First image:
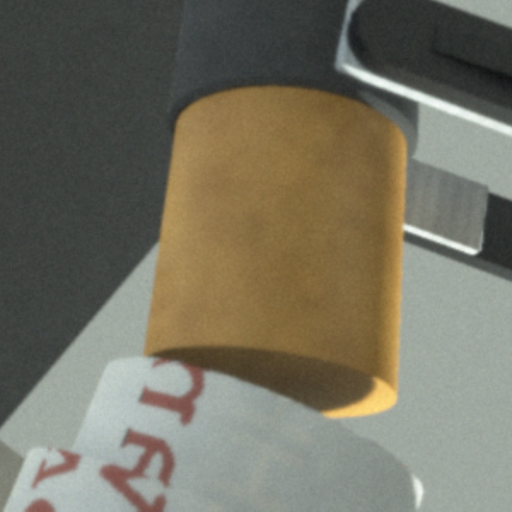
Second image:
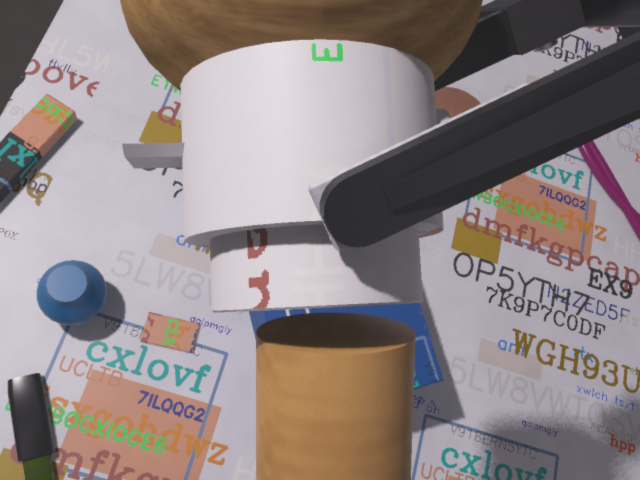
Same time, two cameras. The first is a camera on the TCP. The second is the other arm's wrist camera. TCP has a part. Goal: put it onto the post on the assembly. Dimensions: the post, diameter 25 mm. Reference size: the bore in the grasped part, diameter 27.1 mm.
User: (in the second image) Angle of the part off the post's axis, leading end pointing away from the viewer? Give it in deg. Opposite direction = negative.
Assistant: -13

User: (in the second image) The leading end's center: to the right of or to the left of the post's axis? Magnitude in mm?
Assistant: left, 2.9 mm

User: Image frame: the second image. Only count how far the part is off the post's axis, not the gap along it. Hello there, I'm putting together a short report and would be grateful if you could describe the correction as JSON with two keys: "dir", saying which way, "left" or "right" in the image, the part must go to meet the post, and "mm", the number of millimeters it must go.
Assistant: {"dir": "right", "mm": 2.9}

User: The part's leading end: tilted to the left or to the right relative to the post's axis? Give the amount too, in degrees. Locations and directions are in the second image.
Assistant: right, 4°

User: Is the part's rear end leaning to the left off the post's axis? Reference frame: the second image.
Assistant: yes

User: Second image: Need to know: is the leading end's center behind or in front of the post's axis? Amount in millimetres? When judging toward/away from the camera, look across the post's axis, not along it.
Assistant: in front, 0.6 mm

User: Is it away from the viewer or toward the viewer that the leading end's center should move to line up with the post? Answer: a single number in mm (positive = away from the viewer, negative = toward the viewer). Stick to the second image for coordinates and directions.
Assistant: +0.6

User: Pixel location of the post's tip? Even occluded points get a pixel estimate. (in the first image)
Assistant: (266, 384)

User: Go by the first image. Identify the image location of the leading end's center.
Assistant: (258, 428)

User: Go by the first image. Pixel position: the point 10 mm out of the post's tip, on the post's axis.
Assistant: (256, 488)

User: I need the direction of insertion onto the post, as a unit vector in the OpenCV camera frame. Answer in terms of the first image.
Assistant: [0.17, -0.88, 0.45]

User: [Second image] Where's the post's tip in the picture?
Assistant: (335, 330)

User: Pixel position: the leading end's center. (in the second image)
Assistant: (318, 307)

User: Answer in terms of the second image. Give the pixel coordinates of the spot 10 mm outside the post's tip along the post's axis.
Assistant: (336, 268)

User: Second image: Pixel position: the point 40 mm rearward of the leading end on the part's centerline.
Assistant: (306, 60)

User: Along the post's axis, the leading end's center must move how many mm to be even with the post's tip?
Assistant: 3.8 mm

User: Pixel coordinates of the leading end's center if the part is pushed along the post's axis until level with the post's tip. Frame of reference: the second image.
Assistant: (317, 331)

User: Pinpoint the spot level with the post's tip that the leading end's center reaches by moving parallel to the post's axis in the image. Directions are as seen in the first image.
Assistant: (261, 390)
